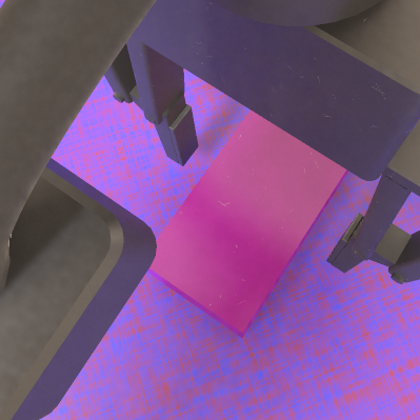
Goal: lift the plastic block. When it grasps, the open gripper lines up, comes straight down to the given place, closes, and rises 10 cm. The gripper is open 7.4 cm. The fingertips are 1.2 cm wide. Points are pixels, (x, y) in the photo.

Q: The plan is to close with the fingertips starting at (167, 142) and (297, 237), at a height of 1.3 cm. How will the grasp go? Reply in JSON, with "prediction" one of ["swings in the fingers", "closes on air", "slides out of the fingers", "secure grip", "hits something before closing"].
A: {"prediction": "hits something before closing"}
